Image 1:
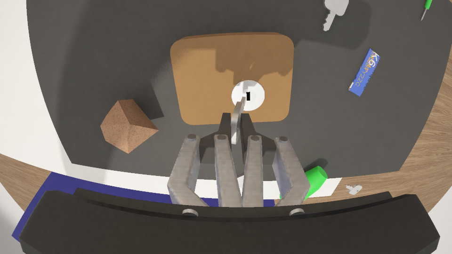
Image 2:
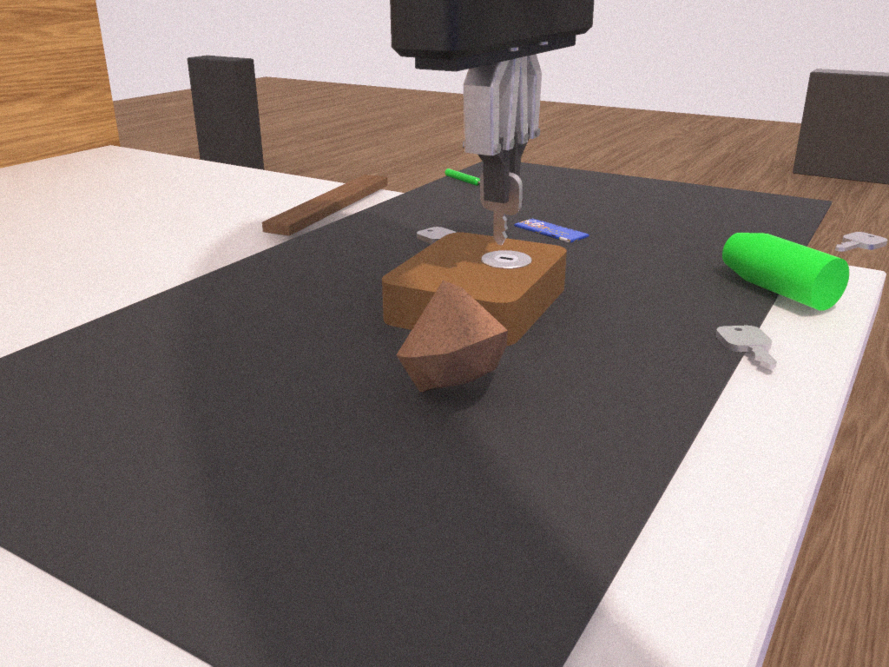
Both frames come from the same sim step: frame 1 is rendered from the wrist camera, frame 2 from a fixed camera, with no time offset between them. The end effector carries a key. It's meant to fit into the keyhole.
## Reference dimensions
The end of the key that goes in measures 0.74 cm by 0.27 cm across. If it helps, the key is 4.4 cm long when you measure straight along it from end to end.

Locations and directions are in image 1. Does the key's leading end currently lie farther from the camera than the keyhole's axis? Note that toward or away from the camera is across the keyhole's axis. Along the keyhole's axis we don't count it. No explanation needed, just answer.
no

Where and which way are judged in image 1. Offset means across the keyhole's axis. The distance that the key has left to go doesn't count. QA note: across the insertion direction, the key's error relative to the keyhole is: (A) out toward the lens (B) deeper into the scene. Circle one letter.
A
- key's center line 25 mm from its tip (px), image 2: (500, 203)
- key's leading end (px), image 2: (500, 243)
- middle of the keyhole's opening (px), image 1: (248, 96)
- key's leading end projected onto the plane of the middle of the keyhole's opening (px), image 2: (500, 260)

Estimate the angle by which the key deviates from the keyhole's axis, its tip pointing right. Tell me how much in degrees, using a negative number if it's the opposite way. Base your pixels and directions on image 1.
13

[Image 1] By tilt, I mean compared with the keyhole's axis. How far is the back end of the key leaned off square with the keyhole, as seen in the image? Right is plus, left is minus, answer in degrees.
-13°
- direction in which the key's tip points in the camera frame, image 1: [0.23, -0.59, 0.77]
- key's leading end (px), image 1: (244, 99)

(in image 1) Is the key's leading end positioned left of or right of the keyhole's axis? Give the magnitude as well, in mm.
left, 3.7 mm

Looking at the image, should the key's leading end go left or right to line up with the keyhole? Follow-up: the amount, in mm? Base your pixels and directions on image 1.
right, 3.7 mm
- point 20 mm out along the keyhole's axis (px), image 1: (250, 107)
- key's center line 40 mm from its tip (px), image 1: (234, 129)

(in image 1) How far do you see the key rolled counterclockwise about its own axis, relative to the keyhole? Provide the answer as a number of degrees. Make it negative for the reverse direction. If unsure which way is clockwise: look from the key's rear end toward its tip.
-5
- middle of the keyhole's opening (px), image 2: (506, 258)

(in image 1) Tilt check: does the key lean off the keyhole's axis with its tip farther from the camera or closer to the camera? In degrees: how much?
closer, 1°
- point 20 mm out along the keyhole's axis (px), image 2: (507, 224)
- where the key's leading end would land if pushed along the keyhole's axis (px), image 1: (243, 94)

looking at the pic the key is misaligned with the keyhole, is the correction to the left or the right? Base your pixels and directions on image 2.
to the right
